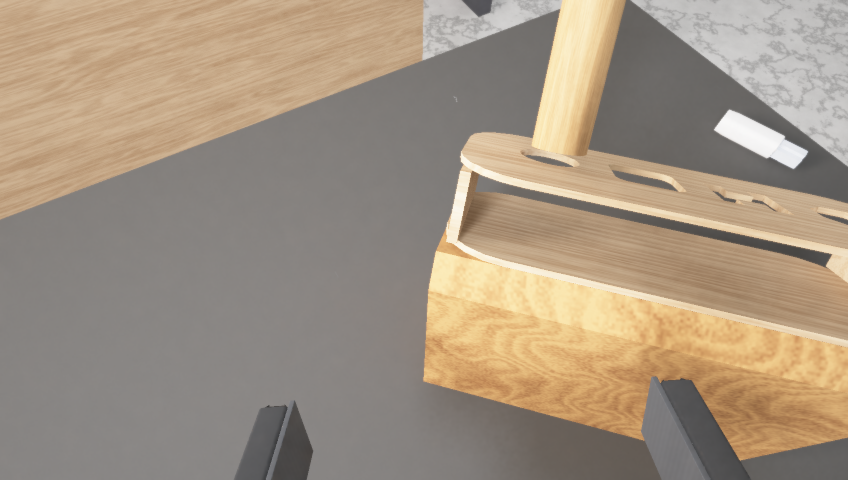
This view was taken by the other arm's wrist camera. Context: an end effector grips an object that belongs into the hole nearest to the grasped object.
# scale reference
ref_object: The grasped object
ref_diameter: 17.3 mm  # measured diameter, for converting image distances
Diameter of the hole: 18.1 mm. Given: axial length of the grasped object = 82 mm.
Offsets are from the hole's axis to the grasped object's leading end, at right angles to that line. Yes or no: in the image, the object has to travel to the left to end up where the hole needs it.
Yes
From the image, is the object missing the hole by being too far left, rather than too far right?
No
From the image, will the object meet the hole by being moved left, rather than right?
Yes
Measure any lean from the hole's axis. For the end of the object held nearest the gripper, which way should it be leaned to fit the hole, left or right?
right
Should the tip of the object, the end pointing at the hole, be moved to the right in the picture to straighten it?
No
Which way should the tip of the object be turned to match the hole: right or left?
Left
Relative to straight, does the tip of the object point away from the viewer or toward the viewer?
toward
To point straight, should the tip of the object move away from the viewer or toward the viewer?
away
